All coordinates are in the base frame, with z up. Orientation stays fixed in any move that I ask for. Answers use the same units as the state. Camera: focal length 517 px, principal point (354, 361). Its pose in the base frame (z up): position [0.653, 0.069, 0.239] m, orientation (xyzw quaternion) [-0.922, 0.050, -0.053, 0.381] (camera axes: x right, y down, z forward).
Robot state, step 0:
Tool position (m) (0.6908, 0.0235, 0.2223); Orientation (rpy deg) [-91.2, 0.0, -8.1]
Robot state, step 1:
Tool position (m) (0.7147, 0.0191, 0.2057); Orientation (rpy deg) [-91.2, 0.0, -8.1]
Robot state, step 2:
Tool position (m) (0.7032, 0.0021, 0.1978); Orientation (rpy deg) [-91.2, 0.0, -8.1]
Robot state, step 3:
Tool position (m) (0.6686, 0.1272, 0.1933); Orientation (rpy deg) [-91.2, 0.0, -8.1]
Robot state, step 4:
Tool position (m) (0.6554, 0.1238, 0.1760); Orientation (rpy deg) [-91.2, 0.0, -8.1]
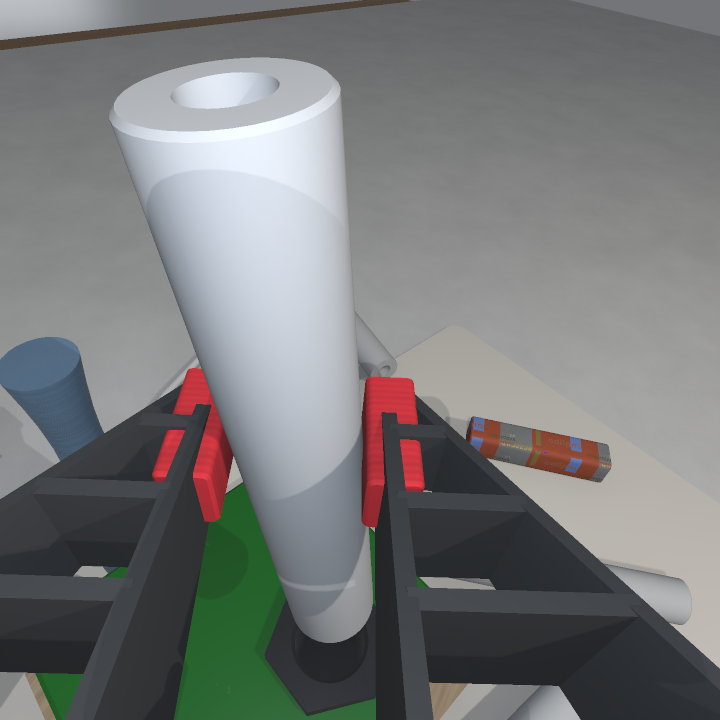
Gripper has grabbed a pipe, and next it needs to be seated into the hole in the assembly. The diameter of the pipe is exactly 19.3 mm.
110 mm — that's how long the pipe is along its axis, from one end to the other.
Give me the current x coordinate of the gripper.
0.6554 m
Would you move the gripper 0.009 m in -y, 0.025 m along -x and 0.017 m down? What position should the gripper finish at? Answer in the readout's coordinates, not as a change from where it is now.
(0.6304, 0.1148, 0.1590)
